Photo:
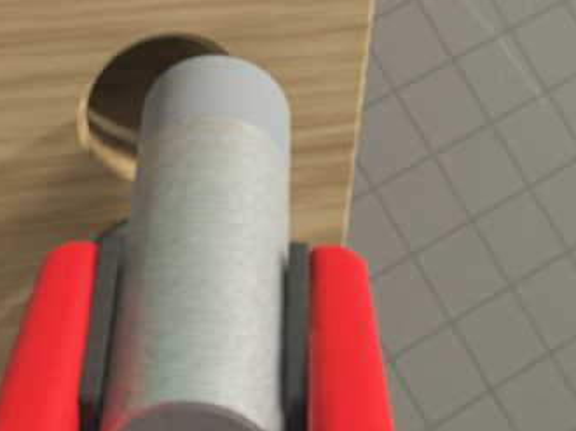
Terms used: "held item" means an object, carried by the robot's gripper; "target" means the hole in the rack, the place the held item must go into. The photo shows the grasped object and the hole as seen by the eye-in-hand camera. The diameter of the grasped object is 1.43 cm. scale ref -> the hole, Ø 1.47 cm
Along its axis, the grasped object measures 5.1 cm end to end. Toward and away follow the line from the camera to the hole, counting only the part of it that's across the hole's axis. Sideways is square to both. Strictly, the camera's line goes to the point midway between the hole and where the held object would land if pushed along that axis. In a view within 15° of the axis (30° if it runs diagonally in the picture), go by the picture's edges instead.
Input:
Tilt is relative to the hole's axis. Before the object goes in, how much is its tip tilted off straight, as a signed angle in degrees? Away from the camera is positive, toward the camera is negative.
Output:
+9.0°
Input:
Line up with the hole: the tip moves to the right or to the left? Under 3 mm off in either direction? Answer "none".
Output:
Left
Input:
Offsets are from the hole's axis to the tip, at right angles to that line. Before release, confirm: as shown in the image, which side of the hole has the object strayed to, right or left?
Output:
Right
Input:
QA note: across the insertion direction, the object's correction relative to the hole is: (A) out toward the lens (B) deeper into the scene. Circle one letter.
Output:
A
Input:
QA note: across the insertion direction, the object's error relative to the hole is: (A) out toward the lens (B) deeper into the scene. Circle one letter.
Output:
B
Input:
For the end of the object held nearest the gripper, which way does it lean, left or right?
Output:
left
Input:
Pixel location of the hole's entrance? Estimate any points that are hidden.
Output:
(161, 107)
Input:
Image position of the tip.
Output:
(216, 116)
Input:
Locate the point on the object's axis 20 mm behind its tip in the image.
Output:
(207, 238)
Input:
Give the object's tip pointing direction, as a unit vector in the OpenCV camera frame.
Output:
[0.01, -0.47, 0.88]
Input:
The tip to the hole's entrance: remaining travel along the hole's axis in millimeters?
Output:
2 mm
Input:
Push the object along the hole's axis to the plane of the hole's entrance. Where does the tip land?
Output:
(209, 104)
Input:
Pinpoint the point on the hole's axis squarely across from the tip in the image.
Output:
(168, 120)
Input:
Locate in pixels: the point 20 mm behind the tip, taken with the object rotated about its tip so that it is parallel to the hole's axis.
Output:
(284, 234)
